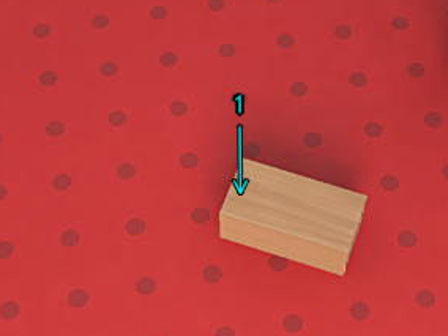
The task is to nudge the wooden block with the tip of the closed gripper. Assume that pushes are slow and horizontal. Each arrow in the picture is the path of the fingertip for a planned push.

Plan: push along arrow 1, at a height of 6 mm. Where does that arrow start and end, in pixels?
From [239, 126] to [240, 193]

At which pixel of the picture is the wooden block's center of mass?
[292, 216]

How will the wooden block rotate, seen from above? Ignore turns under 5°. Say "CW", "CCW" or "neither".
CCW
